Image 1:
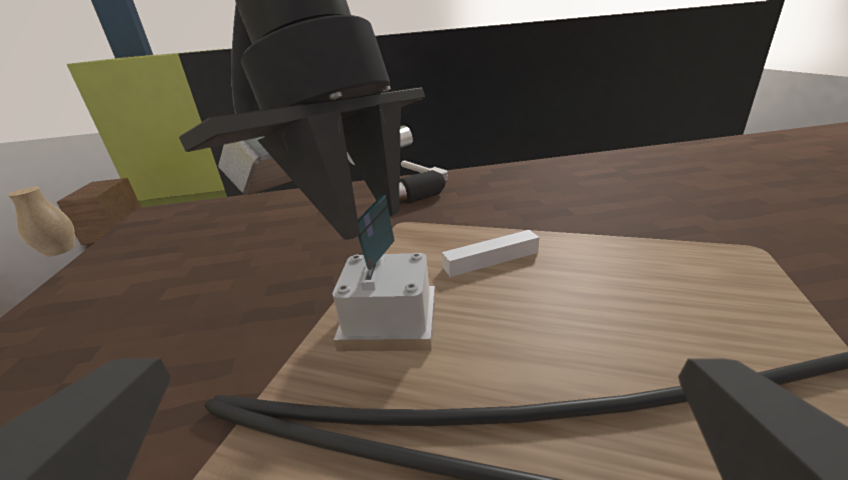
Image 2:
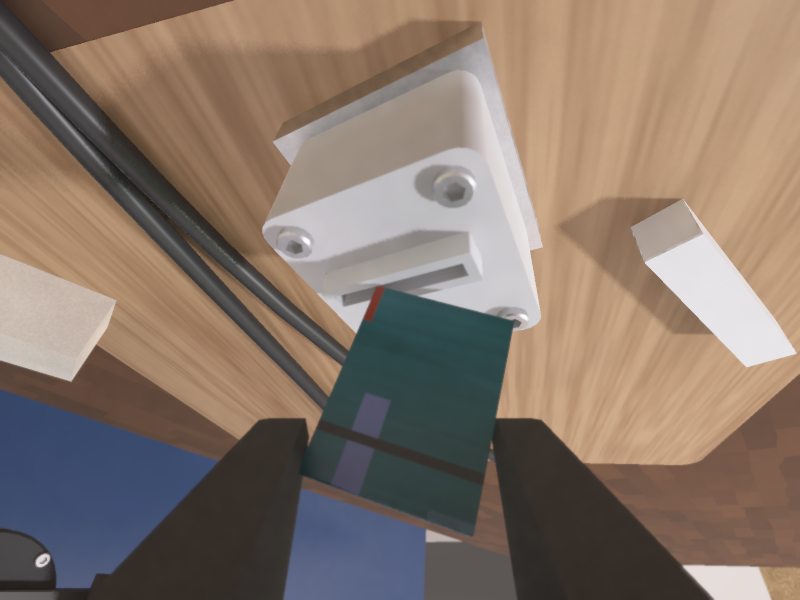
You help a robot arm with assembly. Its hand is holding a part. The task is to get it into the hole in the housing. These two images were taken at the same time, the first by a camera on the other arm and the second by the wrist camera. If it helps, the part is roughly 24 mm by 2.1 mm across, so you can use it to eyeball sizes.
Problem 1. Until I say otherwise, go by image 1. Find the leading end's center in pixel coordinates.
[381, 254]

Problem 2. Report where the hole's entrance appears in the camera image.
[372, 266]

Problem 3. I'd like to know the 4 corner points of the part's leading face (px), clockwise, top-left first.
[391, 240], [394, 241], [370, 270], [367, 269]

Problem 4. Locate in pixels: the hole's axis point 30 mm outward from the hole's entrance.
[363, 215]

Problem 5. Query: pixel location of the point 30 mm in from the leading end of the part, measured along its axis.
[371, 211]

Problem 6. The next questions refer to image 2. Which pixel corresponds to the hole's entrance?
[397, 287]

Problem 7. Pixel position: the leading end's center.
[443, 305]

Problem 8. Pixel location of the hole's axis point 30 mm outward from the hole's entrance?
[376, 463]

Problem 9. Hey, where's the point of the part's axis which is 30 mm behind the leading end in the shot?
[386, 488]

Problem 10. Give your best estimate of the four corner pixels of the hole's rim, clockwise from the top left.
[334, 297], [462, 263], [468, 275], [343, 306]

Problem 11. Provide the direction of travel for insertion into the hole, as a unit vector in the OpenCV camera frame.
[0.09, -0.78, 0.62]

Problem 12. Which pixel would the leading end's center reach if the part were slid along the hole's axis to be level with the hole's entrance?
[443, 292]

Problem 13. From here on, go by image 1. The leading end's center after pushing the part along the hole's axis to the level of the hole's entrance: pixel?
[382, 259]

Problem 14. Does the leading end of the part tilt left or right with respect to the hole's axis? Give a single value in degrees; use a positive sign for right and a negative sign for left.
4

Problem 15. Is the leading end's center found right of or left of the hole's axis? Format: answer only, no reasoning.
right

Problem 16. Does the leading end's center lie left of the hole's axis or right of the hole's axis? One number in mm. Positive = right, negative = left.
5.7

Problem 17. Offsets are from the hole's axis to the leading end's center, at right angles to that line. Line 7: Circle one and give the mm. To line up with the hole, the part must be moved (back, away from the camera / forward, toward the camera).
Forward, toward the camera, 5.7 mm

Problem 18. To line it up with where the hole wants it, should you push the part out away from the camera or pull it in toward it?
Pull in

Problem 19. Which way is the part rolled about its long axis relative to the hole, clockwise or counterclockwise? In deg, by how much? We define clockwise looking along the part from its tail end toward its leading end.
clockwise, 26°

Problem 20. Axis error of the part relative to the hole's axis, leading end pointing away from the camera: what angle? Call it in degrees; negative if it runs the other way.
14

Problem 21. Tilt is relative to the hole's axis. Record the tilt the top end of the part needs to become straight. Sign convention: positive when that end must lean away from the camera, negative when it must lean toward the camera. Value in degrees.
14°
